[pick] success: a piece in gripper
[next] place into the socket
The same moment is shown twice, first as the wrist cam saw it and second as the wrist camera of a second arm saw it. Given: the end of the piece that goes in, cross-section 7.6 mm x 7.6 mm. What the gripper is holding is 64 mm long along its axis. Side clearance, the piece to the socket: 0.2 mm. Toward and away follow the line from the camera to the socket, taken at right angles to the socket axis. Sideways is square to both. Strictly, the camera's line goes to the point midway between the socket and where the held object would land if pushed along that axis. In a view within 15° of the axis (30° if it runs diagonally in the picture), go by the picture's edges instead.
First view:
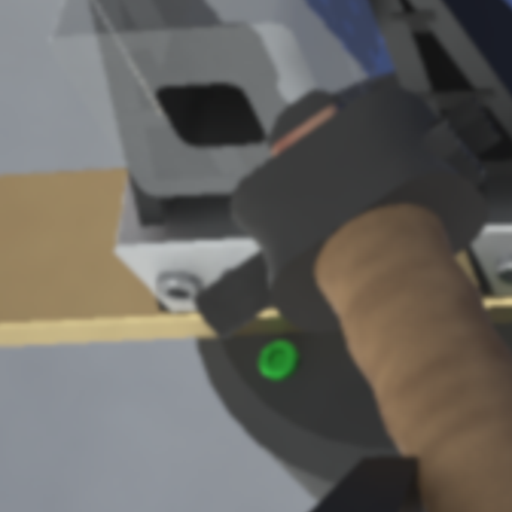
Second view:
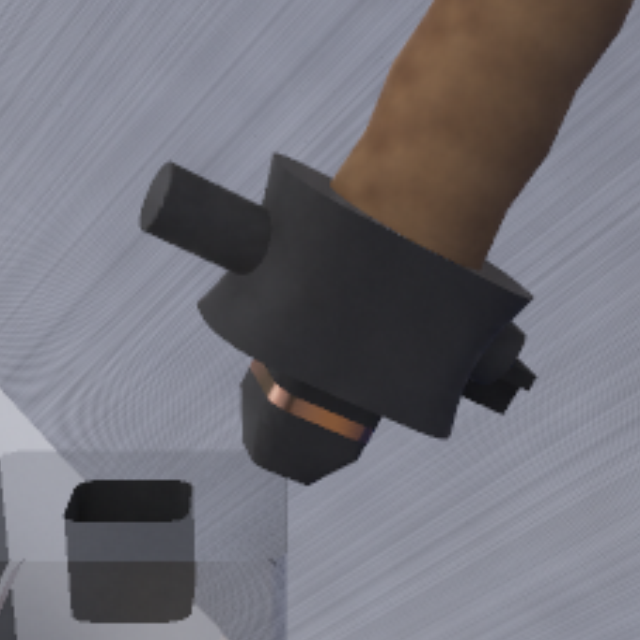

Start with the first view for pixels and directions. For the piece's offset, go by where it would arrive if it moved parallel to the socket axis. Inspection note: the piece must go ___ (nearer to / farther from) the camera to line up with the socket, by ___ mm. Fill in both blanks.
Farther from, 5.8 mm

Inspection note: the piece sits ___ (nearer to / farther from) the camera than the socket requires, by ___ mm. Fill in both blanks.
Nearer to, 5.8 mm

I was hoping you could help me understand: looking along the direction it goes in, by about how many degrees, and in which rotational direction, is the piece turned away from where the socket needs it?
15° counterclockwise

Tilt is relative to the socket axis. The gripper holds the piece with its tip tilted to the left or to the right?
The tip is tilted to the left.

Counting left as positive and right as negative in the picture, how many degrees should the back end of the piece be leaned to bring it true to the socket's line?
24°

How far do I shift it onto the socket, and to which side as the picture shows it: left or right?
7.8 mm to the left

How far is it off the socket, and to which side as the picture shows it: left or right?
7.8 mm to the right

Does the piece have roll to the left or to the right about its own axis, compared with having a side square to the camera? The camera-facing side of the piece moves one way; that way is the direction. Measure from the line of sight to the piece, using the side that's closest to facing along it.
Left

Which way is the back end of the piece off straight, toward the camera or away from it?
Toward the camera, by 14°.

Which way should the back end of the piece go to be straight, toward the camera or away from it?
Away from the camera, by 14°.
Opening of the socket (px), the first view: (211, 116)
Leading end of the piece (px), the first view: (310, 115)
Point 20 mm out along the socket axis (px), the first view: (166, 305)
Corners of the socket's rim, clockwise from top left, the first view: (148, 86), (239, 81), (271, 144), (185, 149)
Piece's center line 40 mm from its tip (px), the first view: (493, 473)
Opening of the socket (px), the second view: (130, 500)
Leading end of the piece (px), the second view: (275, 462)
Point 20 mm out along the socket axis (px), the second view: (113, 186)
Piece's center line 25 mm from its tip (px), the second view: (471, 108)
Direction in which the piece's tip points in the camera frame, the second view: [-0.47, 0.80, 0.38]
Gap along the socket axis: 2.1 mm
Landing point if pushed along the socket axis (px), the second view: (276, 491)
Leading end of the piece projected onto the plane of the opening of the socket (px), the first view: (313, 96)
